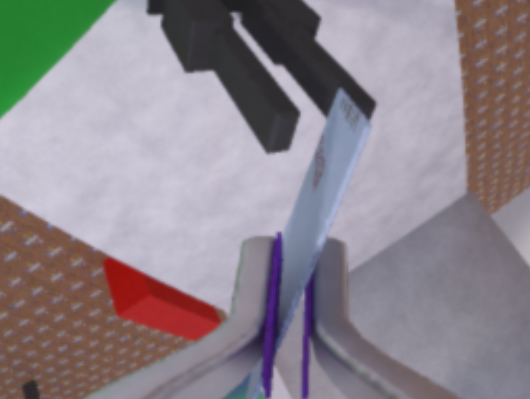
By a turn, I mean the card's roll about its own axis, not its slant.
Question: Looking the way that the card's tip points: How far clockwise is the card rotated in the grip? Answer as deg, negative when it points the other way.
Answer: 20
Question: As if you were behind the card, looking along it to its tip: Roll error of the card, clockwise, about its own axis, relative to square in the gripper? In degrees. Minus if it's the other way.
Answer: 20
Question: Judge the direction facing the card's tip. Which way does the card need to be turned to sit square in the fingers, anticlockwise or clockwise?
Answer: clockwise
